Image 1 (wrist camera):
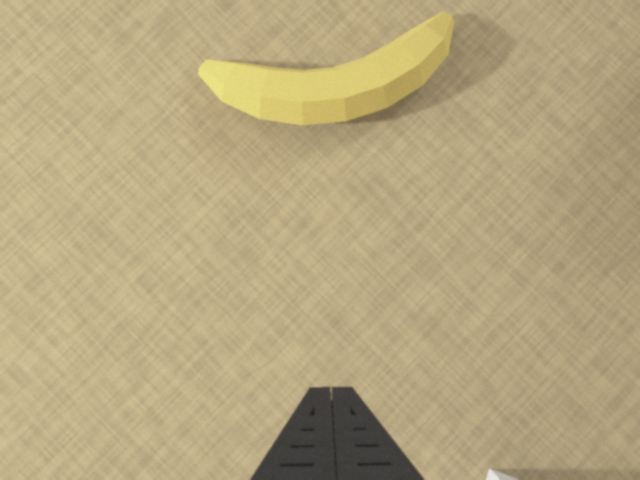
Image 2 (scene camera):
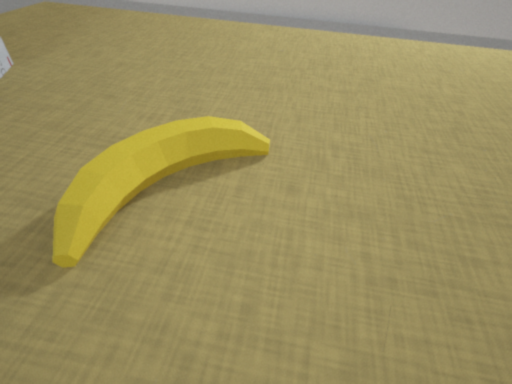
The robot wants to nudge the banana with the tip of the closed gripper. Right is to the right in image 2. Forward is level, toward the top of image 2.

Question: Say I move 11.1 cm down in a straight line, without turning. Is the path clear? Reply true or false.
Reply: true
